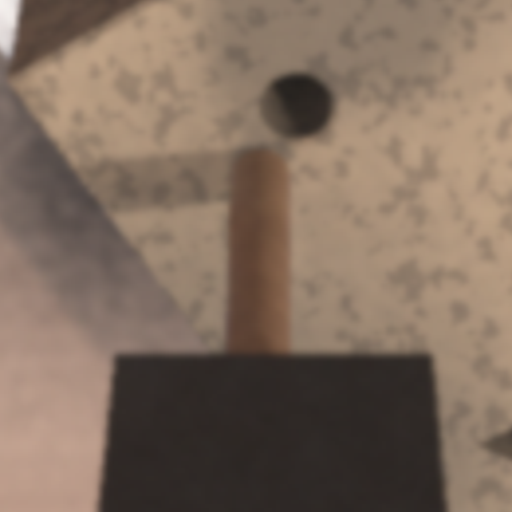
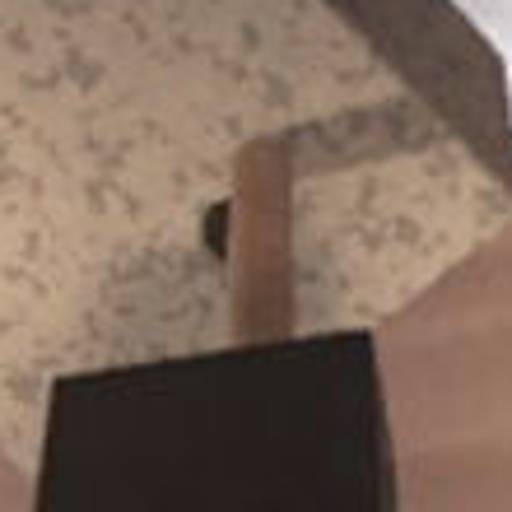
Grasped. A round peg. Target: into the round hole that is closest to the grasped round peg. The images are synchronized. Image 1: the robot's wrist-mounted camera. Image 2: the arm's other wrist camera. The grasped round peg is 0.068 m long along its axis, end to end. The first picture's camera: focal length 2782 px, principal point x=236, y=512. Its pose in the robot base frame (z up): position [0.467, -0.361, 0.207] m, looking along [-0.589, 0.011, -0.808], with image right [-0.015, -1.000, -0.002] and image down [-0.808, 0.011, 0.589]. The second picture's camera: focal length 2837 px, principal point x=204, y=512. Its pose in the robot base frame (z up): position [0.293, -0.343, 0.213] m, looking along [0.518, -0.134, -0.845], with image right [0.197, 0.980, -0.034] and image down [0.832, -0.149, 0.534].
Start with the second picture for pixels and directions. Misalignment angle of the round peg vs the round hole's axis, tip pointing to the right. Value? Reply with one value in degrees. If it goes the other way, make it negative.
-1
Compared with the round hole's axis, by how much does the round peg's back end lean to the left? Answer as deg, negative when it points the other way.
-1
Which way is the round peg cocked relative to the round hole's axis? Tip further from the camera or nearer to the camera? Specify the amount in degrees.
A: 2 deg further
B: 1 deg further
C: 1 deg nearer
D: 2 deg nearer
D
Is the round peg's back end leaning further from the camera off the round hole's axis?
Yes
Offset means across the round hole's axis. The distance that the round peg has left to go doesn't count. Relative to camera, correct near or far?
Far
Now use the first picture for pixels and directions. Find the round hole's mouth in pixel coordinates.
x=296, y=109
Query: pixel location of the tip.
x=260, y=173
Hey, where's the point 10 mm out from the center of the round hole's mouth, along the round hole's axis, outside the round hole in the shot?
x=298, y=182
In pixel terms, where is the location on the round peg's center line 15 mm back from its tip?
x=258, y=281
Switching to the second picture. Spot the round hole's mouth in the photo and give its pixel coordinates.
x=238, y=232
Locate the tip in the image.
x=261, y=164
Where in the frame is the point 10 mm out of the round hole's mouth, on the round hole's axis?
x=235, y=301
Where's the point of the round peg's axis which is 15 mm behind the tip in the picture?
x=261, y=274
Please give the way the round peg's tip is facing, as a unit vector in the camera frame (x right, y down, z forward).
[0.02, -0.56, 0.83]
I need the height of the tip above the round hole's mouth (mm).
0.2
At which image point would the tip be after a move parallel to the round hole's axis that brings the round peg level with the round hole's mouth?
x=261, y=162
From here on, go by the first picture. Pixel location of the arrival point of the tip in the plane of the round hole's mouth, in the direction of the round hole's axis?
x=260, y=172
